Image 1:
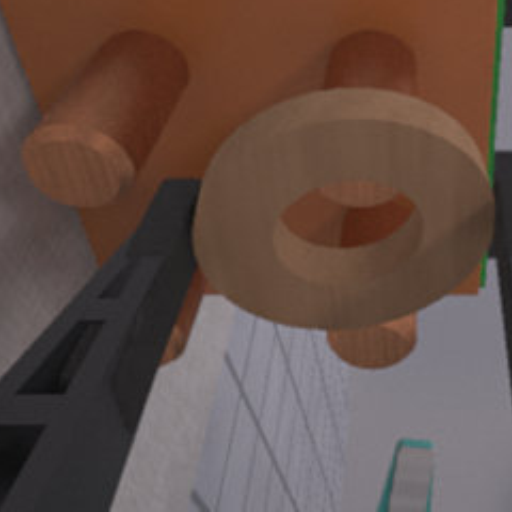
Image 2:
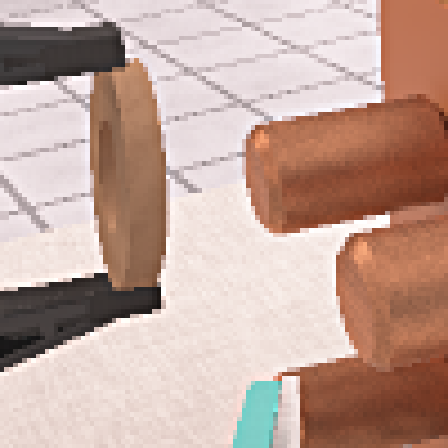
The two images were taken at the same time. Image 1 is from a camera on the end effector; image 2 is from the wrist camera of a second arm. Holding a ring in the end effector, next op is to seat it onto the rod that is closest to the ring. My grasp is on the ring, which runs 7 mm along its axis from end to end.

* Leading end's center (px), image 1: [348, 200]
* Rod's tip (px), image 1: [358, 174]
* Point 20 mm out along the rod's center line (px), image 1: [346, 269]
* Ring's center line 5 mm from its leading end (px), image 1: [349, 227]
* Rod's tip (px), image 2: [256, 182]
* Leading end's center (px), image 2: [143, 174]
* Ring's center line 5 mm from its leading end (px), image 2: [116, 175]
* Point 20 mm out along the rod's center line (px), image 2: [146, 204]
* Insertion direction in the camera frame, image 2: [0.95, -0.21, 0.24]
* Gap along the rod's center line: 17.8 mm
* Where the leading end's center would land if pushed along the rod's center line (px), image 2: [237, 156]
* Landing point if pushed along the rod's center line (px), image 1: [359, 120]
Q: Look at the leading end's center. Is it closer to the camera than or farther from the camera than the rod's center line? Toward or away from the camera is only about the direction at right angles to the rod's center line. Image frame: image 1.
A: Closer
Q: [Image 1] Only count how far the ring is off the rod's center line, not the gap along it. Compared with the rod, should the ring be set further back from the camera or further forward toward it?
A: Further back
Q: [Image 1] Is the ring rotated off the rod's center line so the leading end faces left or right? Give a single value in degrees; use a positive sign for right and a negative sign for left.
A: -8
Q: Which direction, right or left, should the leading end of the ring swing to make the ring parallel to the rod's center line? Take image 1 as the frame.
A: Right
